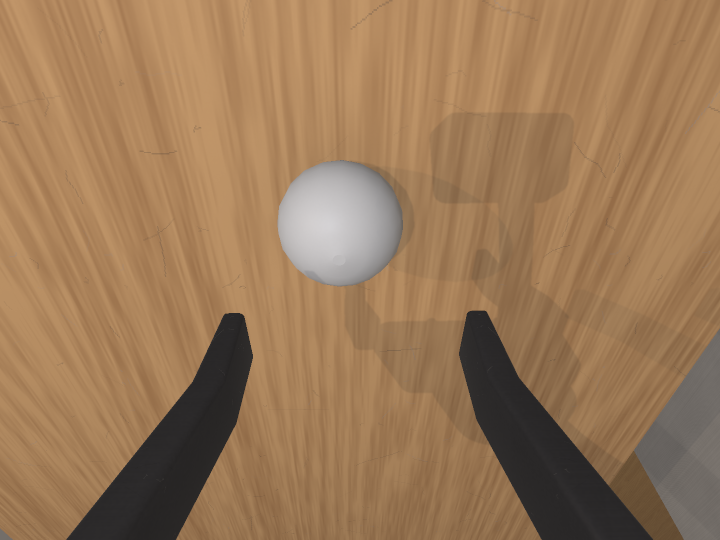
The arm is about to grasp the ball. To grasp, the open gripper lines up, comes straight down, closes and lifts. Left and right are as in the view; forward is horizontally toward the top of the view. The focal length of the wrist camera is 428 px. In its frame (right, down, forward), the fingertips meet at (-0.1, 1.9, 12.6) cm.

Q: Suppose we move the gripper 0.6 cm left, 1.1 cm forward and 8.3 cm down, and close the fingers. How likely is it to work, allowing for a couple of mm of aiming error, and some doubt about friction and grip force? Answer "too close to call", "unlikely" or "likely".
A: too close to call
